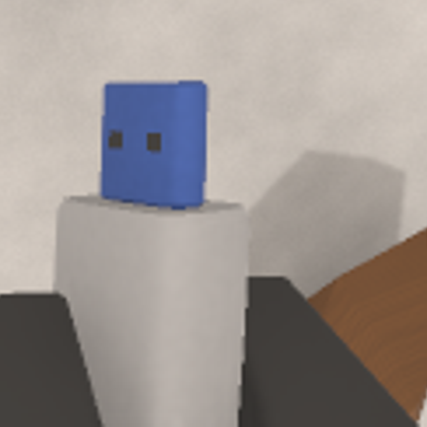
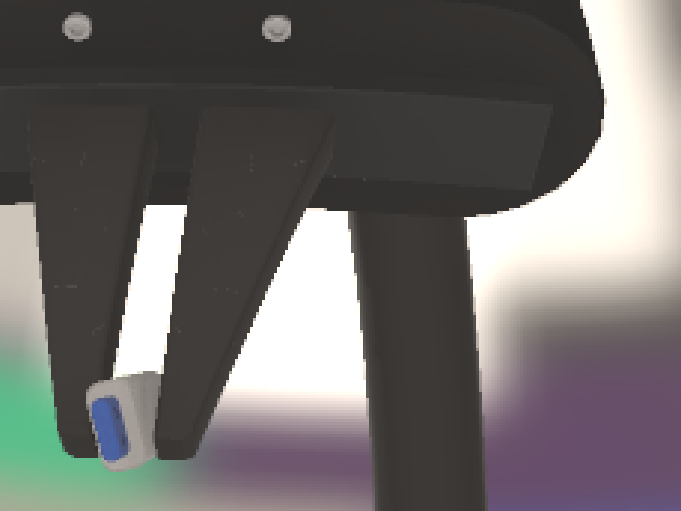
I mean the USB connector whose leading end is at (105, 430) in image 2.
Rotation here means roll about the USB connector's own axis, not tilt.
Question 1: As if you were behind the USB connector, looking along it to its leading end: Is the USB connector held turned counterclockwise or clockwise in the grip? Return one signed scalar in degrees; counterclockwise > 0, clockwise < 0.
-16

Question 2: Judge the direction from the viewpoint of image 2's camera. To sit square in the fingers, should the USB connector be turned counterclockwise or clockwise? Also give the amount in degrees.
Clockwise, 16°

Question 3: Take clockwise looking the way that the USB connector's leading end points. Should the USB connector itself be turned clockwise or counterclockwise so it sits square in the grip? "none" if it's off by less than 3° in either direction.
Counterclockwise
